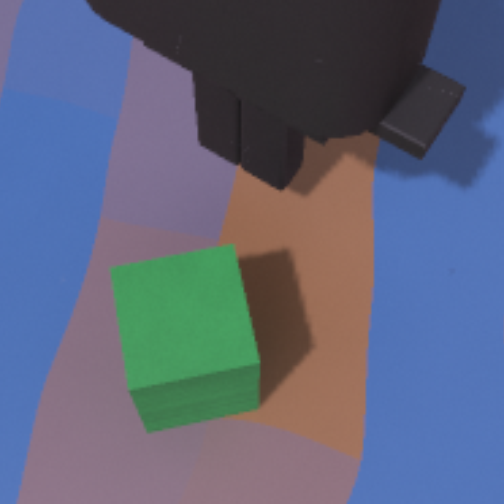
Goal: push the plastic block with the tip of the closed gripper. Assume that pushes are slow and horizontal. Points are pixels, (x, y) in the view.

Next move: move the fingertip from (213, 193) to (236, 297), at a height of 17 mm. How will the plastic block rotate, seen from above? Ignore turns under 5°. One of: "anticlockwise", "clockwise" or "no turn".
clockwise

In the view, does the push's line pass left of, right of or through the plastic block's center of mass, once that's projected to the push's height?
Right of it

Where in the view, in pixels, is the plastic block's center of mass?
(188, 342)

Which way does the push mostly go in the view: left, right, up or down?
down
